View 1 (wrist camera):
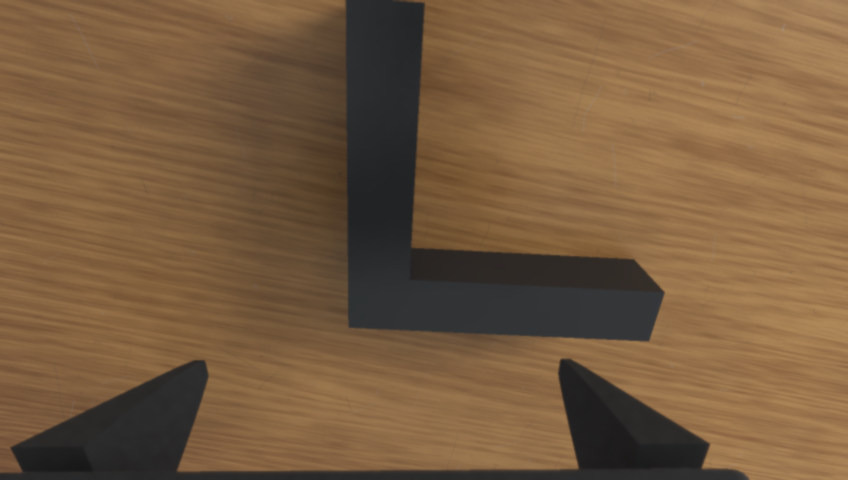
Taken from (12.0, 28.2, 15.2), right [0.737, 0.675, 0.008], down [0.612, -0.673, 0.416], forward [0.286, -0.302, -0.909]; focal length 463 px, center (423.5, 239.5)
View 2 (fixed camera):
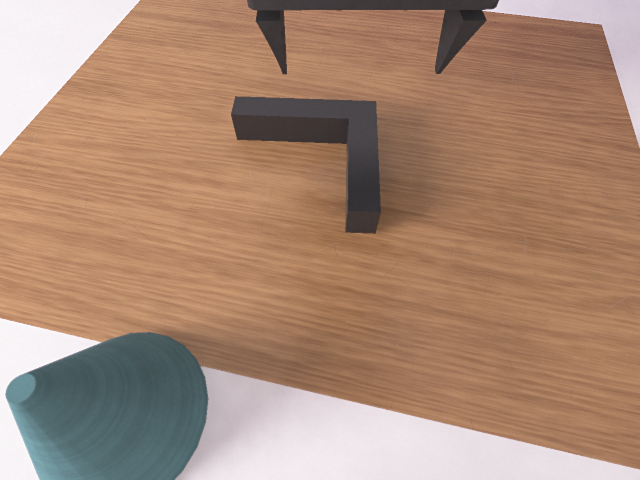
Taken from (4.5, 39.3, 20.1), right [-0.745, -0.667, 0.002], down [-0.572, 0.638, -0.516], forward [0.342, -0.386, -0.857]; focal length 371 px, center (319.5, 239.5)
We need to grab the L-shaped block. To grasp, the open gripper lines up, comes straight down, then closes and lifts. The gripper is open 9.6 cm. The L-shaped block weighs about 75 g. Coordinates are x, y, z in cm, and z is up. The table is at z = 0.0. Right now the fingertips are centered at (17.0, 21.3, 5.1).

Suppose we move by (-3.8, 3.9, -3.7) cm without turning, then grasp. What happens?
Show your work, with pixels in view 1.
Open fingertips: (217, 136) and (541, 136)
Their height above the table: 1.4 cm
Way in: clear.
The fingers overlap it by 0.9 cm from their tips.
Width at the pads: 1.9 cm
Once gripped, the pads press on it head-on.
Weight: about 75 g
Center of mass: (453, 233), 3.9 cm horizontally from the middle of where it's gripped
The pads can hold that.
Answer: It's held firmly, and lifts cleanly.

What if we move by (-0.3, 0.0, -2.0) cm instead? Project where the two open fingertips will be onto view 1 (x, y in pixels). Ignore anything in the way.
(226, 319) and (535, 318)

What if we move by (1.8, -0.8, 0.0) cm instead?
(247, 418) and (578, 417)

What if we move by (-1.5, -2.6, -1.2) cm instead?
(135, 365) and (451, 363)
